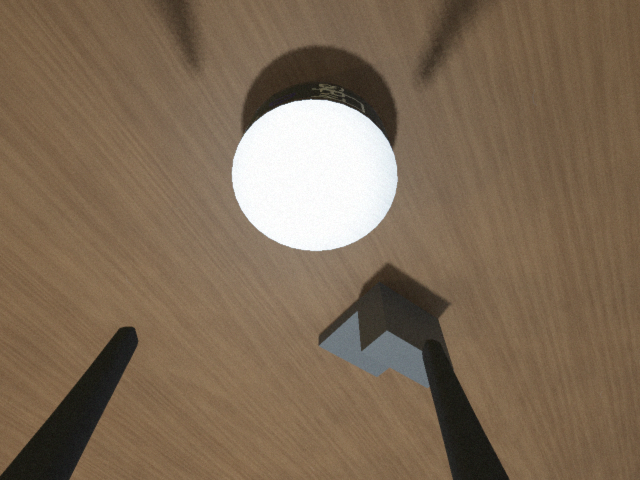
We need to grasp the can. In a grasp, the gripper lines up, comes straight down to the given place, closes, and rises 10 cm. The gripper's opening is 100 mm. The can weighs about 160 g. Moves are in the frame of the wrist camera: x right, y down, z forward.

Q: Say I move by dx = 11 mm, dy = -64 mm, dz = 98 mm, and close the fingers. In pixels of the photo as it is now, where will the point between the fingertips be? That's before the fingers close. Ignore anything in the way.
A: (315, 191)

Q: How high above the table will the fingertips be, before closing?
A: 12 mm

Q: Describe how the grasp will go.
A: It's held firmly, and lifts cleanly.

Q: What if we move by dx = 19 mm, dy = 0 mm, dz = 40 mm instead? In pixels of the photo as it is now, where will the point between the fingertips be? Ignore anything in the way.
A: (333, 319)

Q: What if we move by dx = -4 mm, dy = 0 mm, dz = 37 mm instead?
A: (279, 320)
